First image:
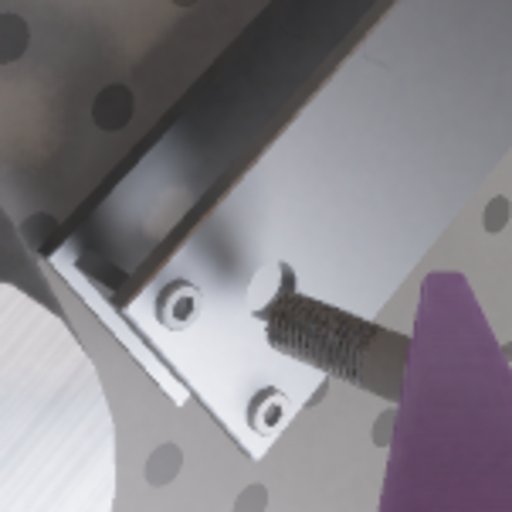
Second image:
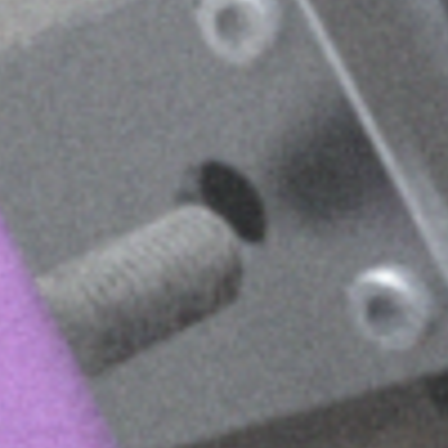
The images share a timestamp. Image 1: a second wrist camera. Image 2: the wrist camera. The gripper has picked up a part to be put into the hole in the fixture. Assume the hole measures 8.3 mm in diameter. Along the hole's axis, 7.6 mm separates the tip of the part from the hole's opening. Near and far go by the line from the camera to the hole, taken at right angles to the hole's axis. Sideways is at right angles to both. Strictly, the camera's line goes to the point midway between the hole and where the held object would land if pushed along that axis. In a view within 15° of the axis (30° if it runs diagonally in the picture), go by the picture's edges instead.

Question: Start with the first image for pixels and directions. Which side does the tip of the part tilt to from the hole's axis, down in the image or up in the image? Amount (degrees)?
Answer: 6 degrees down
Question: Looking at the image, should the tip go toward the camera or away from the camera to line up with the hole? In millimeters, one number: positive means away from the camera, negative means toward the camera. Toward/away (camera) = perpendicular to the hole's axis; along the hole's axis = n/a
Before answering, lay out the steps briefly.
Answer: The first image: tip at [285, 320], hole at [271, 290]
The second image: tip at [207, 255], hole at [220, 210]
Let g be the gap along the axis, d the offset away from the first image's camera, and s the offset downward in the first image
s ≈ 2.4 mm
In the first image it looks 3.3 mm out along the axis: 0.68 g + 0.73 d - 0.01 s = 3.3
In the second image it looks 2.2 mm across the axis (down is positive): -0.99 d - 0.11 s = 2.2
Solving: g = 7.6 mm, d = -2.5 mm
So: 2.5
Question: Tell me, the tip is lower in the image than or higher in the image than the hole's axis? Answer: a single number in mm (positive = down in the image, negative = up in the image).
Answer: 2.4
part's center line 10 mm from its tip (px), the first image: [342, 344]
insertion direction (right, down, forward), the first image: [-0.60, -0.15, 0.79]
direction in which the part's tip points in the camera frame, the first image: [-0.71, -0.12, 0.70]
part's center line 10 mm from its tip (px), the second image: [118, 300]
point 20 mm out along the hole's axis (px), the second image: [75, 306]
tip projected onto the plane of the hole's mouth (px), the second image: [259, 220]
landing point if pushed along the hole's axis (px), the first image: [250, 300]
